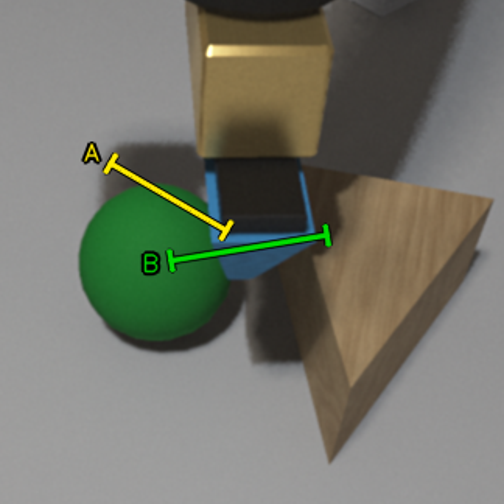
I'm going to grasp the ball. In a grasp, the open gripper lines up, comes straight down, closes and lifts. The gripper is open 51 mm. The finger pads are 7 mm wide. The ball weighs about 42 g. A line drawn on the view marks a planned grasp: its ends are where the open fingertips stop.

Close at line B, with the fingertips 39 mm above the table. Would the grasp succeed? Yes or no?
No
